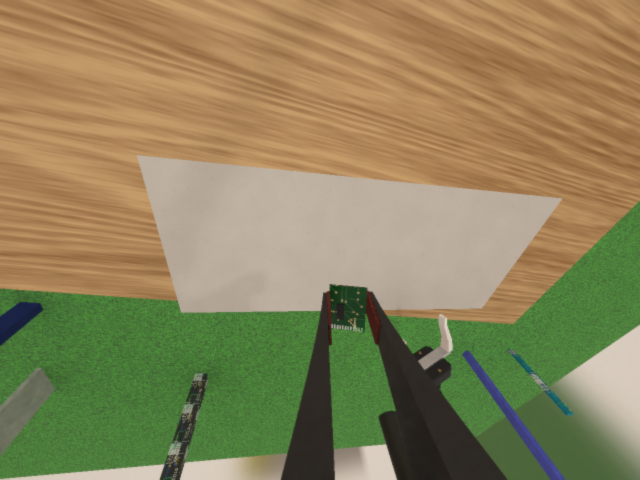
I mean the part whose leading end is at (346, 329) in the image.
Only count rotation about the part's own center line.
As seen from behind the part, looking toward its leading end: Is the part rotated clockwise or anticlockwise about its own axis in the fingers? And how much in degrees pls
clockwise, 11°
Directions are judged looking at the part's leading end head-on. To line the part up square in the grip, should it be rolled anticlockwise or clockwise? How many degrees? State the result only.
clockwise, 11°
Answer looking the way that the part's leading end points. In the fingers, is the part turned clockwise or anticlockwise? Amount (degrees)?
clockwise, 11°
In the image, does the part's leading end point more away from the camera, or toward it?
away
